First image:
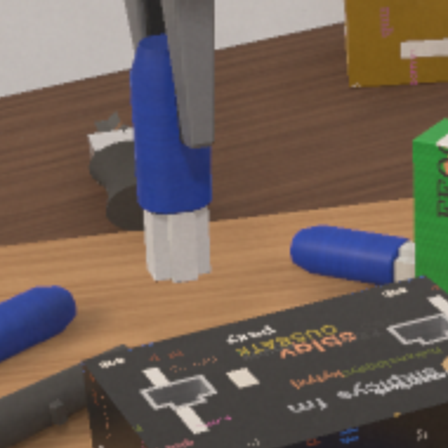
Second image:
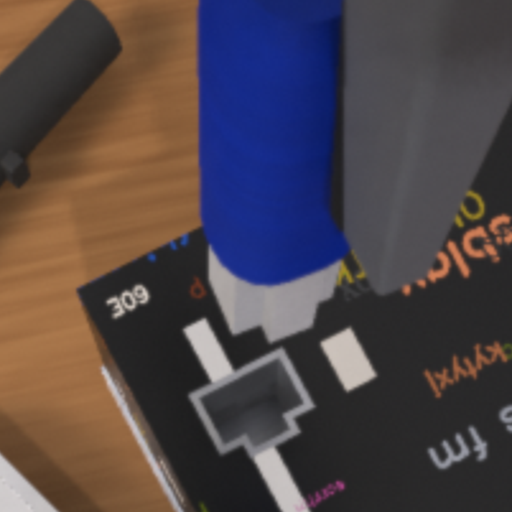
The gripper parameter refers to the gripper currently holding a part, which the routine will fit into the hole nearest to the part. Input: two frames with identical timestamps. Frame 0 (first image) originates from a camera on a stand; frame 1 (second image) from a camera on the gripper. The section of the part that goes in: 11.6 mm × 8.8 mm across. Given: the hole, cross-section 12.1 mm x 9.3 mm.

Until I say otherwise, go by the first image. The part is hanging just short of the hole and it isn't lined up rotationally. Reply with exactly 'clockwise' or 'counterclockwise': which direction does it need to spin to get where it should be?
counterclockwise

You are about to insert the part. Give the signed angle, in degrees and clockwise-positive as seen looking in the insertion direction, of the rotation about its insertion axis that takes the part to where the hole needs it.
-5°

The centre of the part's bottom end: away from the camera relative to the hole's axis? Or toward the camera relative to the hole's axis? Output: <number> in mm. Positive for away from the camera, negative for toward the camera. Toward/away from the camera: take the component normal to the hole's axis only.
3.2

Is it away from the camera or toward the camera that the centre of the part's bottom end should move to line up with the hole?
toward
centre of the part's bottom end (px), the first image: [178, 271]
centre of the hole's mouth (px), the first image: [178, 392]
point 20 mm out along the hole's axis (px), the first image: [170, 305]
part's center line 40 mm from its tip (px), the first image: [168, 79]
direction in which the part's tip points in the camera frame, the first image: [0.04, 0.83, 0.55]
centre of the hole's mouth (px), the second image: [251, 401]
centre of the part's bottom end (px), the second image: [270, 289]
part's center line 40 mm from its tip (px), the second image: [305, 30]
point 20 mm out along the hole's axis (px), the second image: [253, 343]
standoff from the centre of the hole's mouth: 25.9 mm
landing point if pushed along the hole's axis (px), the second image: [265, 374]
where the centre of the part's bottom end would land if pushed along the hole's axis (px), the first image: [189, 383]

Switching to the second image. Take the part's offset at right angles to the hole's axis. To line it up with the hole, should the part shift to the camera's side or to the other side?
the camera's side

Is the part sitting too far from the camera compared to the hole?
Yes
